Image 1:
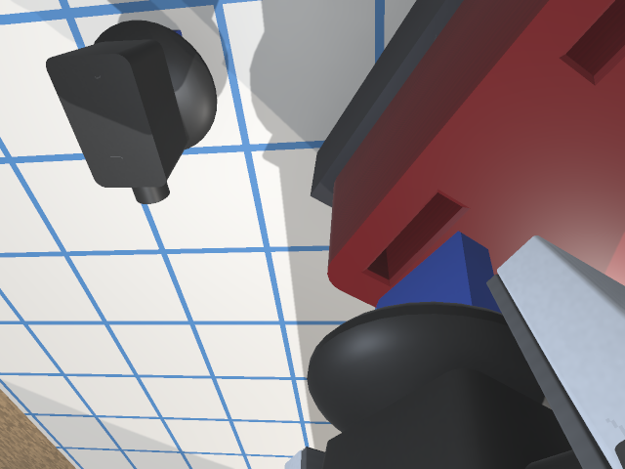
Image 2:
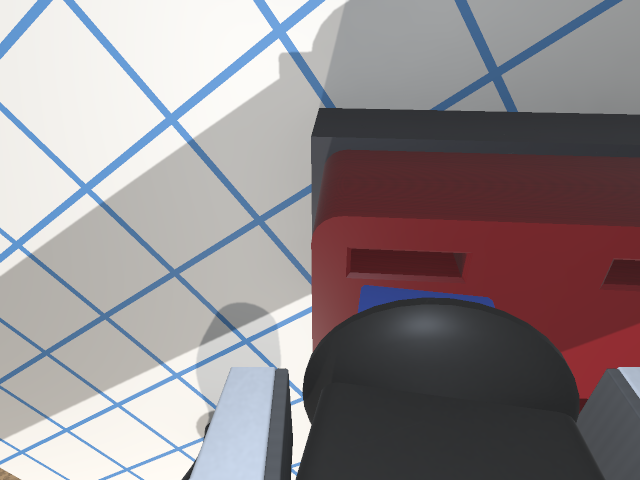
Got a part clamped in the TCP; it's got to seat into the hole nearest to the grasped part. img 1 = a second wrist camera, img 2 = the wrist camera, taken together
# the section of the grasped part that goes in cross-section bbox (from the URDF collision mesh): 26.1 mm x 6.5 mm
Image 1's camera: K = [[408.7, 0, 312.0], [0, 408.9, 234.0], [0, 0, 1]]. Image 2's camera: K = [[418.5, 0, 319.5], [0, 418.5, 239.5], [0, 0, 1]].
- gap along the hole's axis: 12.5 mm
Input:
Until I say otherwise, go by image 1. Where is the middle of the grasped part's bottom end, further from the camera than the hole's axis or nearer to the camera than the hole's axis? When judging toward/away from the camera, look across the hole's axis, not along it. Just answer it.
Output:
nearer
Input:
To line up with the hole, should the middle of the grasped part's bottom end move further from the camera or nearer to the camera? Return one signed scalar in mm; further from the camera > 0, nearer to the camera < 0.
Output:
1.0
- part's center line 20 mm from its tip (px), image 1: (431, 358)
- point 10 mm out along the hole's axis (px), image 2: (412, 292)
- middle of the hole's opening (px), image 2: (407, 265)
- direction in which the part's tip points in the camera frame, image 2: [0.16, -0.47, 0.87]
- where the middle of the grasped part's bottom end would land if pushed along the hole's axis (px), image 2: (415, 267)
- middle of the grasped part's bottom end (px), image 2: (423, 303)
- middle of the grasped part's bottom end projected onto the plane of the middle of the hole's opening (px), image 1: (419, 237)
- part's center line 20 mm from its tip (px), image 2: (429, 374)
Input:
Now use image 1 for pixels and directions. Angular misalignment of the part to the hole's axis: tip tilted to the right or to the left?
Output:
right
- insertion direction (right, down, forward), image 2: [0.07, -0.53, 0.84]
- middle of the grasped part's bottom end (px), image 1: (427, 275)
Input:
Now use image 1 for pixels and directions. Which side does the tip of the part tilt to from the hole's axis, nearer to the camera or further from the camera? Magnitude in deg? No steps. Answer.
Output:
1° nearer
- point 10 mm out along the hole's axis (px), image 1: (417, 271)
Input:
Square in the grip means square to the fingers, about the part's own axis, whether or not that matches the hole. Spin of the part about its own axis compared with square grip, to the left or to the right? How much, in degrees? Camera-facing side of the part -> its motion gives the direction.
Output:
1° right
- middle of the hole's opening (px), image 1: (411, 242)
